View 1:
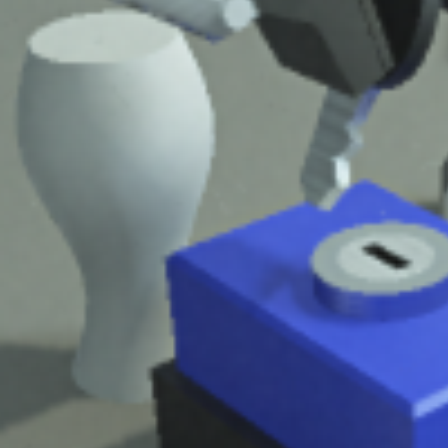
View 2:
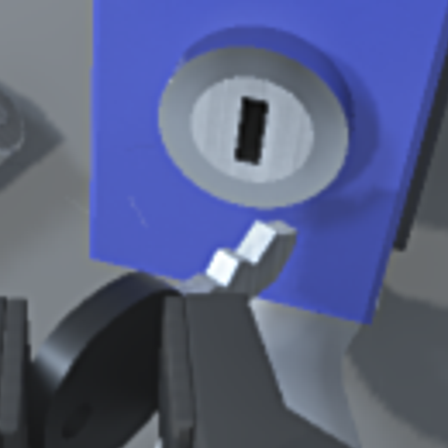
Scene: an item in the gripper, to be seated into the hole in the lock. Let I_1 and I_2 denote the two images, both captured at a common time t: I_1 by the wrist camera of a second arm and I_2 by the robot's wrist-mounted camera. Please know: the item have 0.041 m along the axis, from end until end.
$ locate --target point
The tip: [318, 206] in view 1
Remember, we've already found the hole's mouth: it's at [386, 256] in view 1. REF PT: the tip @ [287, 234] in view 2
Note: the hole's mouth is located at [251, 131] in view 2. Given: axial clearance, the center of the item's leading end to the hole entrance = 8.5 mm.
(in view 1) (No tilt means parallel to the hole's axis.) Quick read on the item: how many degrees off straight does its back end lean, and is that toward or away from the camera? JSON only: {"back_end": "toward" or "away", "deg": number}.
{"back_end": "away", "deg": 16}

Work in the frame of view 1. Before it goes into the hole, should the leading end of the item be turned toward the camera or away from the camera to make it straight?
away

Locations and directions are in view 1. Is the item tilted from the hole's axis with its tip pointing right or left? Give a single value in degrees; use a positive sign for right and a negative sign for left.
-21

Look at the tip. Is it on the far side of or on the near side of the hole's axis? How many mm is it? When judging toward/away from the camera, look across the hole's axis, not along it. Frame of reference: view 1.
2 mm to the far side

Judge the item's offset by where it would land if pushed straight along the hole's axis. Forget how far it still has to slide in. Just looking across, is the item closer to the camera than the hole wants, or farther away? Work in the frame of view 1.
farther away

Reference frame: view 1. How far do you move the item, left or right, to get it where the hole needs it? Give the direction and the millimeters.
10 mm right

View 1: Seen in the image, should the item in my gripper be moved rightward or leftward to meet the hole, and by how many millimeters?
Rightward, 10 mm
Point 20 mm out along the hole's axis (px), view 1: [380, 139]
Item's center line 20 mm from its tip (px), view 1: [357, 82]
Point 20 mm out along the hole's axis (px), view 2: [212, 236]
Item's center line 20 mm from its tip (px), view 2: [175, 322]
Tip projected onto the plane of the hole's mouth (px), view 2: [299, 191]
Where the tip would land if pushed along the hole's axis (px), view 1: [321, 254]

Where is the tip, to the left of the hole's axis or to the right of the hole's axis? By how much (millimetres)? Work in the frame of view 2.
8 mm right
